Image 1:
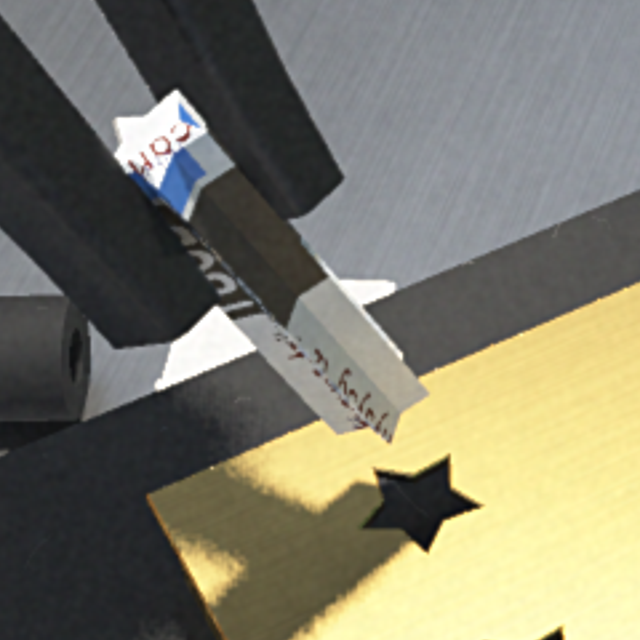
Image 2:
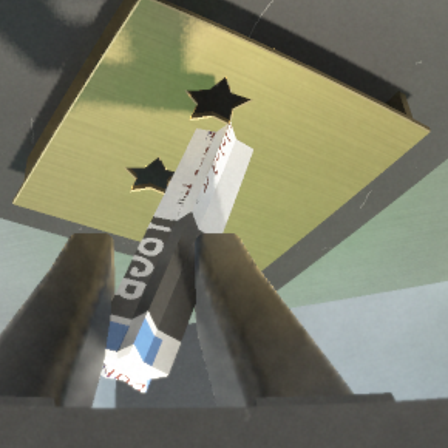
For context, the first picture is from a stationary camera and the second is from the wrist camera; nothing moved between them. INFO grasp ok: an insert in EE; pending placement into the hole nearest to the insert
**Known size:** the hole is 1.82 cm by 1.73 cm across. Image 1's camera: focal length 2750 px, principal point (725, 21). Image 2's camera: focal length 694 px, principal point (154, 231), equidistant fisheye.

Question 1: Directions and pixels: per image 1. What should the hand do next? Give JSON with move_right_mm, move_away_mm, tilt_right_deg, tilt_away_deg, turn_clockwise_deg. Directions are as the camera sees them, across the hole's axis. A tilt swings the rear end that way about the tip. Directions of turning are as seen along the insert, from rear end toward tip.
{"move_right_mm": 3.0, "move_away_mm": -3.3, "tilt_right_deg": 20, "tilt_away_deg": 7, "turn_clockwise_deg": 1}
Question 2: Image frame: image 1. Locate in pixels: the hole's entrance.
(418, 501)
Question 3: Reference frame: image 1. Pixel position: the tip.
(383, 404)
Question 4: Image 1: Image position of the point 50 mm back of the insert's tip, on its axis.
(223, 224)
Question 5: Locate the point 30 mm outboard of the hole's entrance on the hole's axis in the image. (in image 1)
(399, 366)
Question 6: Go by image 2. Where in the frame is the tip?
(223, 144)
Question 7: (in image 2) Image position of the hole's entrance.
(216, 103)
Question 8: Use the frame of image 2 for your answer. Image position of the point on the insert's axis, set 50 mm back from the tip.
(161, 288)
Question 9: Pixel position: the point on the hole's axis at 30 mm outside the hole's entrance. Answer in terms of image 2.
(223, 189)
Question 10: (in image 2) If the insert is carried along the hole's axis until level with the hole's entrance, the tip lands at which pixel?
(219, 91)
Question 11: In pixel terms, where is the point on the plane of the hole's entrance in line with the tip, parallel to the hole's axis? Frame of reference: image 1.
(396, 488)
